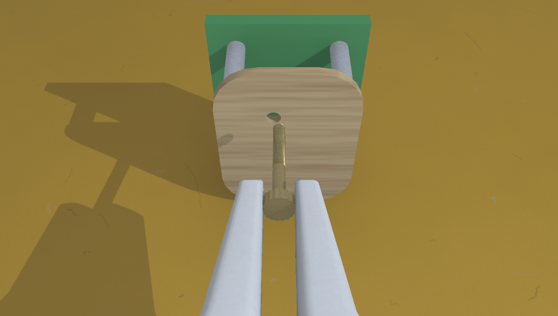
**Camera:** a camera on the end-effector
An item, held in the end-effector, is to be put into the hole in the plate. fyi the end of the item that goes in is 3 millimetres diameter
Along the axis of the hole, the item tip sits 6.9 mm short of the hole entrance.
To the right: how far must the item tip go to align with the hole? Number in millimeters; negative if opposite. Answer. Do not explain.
-1
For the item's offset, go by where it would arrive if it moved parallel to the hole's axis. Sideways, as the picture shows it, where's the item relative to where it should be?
Too far right
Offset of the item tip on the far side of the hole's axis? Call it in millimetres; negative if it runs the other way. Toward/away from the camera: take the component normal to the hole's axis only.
-4
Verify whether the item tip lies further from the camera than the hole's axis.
no
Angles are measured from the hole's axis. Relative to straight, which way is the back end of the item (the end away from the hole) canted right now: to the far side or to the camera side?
Camera side
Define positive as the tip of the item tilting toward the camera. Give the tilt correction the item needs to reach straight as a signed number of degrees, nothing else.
8
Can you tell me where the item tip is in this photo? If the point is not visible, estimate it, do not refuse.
(279, 127)
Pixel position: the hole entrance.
(273, 117)
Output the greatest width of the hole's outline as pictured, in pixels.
15 px
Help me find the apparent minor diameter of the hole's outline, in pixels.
11 px
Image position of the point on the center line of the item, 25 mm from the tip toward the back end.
(279, 201)
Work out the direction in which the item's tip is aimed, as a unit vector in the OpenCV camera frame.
[0.00, -0.67, 0.75]
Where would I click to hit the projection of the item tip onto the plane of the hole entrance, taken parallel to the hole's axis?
(279, 108)
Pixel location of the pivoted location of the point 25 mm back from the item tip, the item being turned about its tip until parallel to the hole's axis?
(279, 212)
